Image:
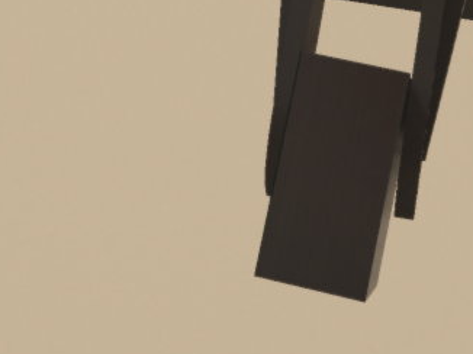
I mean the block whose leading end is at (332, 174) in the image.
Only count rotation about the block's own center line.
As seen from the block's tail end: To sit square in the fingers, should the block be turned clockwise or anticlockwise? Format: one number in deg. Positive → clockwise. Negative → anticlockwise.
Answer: +3
